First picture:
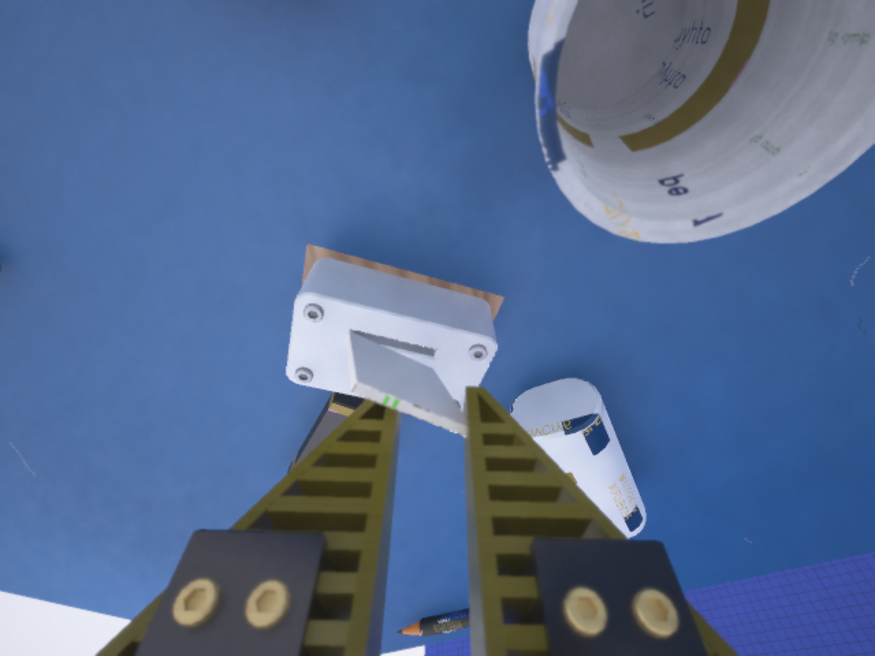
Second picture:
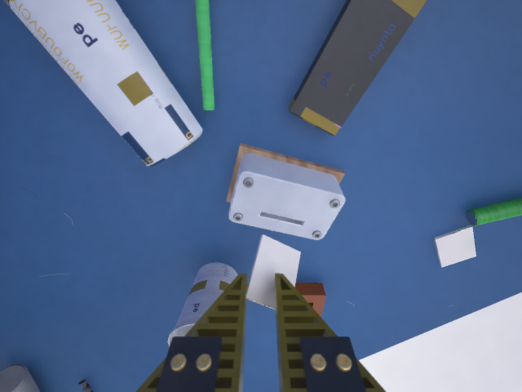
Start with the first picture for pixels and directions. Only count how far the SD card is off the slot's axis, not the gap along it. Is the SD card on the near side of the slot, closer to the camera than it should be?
Yes
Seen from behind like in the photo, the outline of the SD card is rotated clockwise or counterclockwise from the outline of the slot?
clockwise
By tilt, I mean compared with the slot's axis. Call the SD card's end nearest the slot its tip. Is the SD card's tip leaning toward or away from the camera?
It's leaning away from the camera.
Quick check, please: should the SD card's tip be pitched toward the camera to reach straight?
Yes
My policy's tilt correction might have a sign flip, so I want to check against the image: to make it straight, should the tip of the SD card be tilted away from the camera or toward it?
The tip should be tilted toward the camera.
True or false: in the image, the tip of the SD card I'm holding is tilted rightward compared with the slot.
False
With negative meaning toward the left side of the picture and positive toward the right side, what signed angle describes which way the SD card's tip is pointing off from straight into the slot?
-11°
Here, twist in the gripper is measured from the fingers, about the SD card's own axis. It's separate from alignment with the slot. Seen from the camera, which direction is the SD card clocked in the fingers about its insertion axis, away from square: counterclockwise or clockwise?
clockwise
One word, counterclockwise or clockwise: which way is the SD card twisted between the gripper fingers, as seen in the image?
clockwise
